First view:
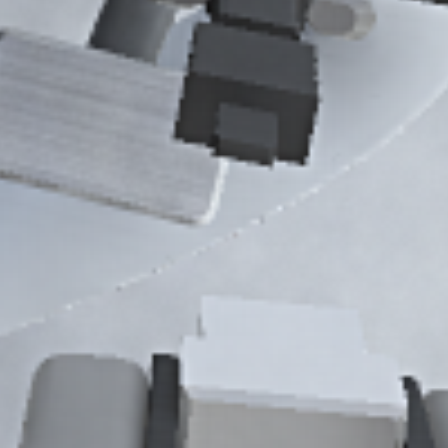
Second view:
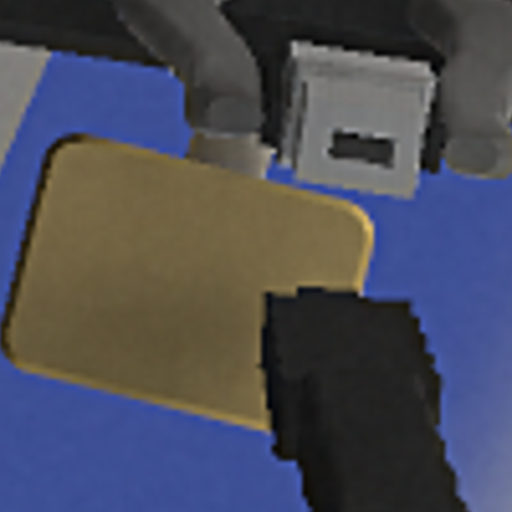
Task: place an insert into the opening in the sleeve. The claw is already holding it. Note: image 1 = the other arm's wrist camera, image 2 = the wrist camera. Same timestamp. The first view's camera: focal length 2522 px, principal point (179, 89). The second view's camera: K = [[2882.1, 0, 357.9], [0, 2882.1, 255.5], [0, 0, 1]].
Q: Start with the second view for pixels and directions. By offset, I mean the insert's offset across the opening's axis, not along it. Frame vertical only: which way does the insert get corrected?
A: Toward the top
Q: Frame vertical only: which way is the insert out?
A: Toward the bottom
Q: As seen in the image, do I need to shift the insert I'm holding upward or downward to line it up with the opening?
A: upward
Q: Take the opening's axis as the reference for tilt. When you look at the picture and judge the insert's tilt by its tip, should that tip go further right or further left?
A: The tip should go further right.
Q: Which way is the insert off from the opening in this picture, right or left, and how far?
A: Left, 4 mm
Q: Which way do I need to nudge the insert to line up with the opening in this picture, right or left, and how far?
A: Right, 4 mm
